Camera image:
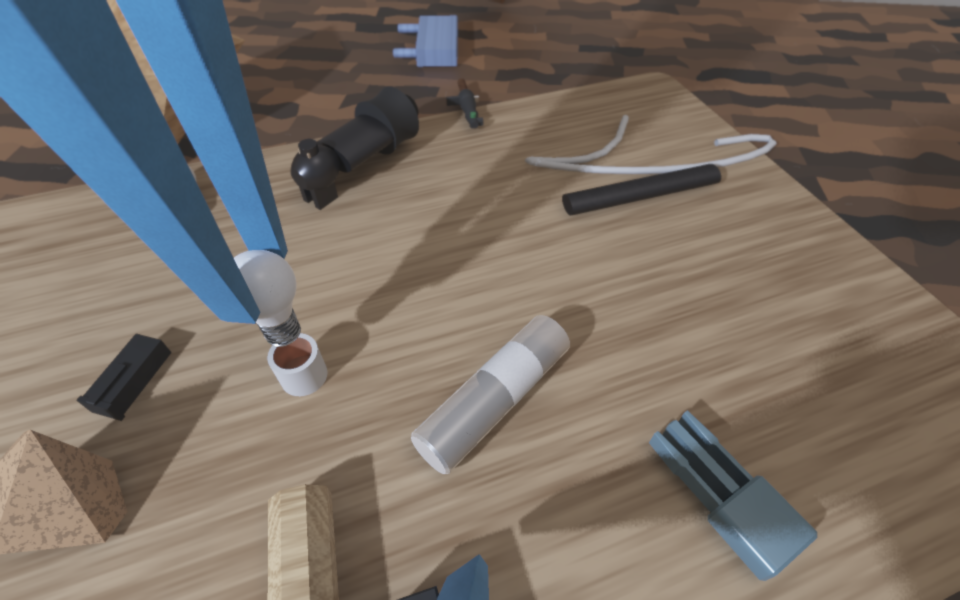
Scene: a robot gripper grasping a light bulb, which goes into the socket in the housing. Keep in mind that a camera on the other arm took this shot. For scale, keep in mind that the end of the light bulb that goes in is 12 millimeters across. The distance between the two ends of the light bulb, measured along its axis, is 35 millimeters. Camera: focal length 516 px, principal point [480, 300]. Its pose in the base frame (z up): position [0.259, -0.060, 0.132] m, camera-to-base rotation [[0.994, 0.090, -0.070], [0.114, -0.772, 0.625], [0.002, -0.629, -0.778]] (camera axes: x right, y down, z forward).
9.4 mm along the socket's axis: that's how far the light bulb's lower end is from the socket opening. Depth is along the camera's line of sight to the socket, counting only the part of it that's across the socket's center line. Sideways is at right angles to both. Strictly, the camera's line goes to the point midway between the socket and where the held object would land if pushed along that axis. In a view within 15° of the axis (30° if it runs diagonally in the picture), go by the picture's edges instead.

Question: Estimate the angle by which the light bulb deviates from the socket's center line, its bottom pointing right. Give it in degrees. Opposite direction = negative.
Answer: 0
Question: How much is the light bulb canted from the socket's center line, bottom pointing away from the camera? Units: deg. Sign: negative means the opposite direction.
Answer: 1
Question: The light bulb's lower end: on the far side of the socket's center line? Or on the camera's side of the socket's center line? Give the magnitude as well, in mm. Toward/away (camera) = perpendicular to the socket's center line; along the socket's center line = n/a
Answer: 2.1 mm to the far side
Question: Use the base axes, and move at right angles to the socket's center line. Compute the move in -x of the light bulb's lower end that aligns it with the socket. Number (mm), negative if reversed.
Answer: -1.1
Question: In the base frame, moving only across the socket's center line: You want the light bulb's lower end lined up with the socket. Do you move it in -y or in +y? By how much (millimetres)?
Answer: 1.8 mm -y
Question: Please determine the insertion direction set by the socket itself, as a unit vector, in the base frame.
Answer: [0.00, 0.00, -1.00]
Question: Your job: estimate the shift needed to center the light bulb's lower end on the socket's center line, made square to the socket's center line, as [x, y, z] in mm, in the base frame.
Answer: [1.1, -1.8, 0.0]
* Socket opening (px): [292, 353]
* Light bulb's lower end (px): [283, 332]
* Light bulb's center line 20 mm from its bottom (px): [264, 295]
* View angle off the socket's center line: 38 degrees
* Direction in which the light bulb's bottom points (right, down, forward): [-0.02, 0.61, 0.79]
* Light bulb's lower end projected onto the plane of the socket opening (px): [291, 348]
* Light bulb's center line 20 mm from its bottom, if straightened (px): [264, 294]
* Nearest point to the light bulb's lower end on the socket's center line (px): [284, 337]
